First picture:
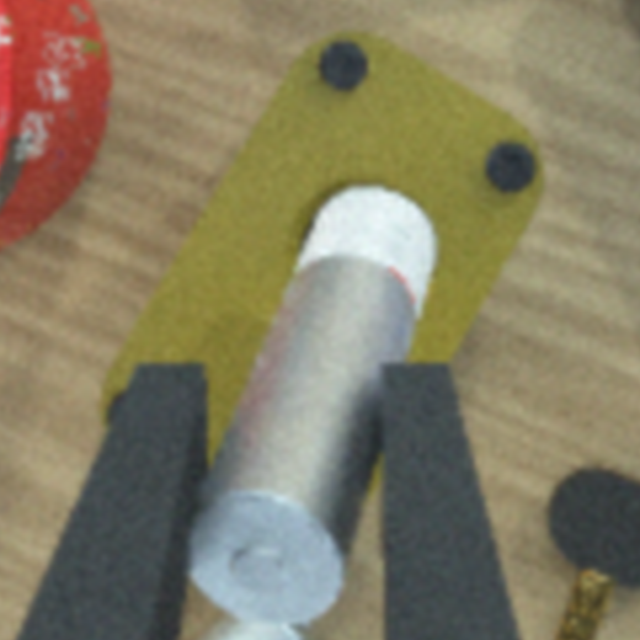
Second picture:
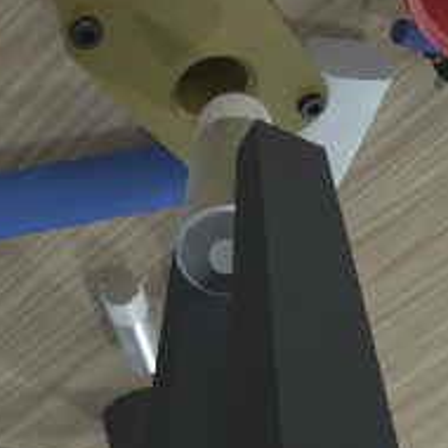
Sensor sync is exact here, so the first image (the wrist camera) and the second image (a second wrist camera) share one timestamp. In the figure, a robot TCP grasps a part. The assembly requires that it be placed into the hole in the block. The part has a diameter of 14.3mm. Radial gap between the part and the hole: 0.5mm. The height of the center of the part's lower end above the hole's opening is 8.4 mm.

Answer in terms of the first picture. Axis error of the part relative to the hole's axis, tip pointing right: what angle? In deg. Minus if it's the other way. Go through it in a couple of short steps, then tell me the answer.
Tip at [375, 240]
50 mm back along its center line: [261, 562]
If it were straight, that would be at [380, 297]
The difference has a component of 120.4 px left
At about 12.02 px/mm, that's 120.4 / 12.02 = 10.0 mm
Its back end leans asin(10.0 / 50) = 12° that way, so its tip points right
Answer: 12
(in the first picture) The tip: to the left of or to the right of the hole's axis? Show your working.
Tip at [375, 240], hole at [362, 256]
Gap along the axis ≈ 8.4 mm
Pushed straight in, it lands at [374, 234]
Its miss has a component of 12.5 px right
Scale that way ≈ 8.25 px/mm
Offset = 12.5 / 8.25 = 1.5 mm
Answer: right
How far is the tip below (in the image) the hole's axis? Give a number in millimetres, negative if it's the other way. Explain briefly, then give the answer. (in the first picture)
Tip at [375, 240], hole at [362, 256]
Gap along the axis ≈ 8.4 mm
Pushed straight in, it lands at [374, 234]
Its miss has a component of 22.2 px toward the top of the picture
Scale that way ≈ 8.42 px/mm
Offset = 22.2 / 8.42 = 2.6 mm
Answer: -2.6
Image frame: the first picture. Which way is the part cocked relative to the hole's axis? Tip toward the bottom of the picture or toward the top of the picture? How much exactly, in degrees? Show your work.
Tip at [375, 240]
50 mm back along its center line: [261, 562]
If it were straight, that would be at [380, 297]
The difference has a component of 281.8 px toward the bottom of the picture
At about 12.45 px/mm, that's 281.8 / 12.45 = 22.6 mm
Its back end leans asin(22.6 / 50) = 27° that way, so its tip points toward the top of the picture
Answer: 27 deg up
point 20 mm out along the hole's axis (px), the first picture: [362, 275]
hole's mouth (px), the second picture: [214, 92]
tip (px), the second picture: [234, 127]
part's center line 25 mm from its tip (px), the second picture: [231, 179]
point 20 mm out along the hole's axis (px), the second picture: [246, 160]
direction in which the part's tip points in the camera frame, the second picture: [0.01, -0.36, 0.93]
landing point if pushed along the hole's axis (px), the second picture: [222, 100]
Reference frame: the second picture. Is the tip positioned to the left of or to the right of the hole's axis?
right
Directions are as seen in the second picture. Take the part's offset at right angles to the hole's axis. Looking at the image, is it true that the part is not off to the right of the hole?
No
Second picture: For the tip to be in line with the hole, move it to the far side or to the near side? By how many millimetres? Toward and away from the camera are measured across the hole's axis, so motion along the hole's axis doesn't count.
3.0 mm to the near side
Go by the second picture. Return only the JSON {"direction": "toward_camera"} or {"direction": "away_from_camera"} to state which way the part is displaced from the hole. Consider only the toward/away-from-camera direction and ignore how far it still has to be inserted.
{"direction": "away_from_camera"}
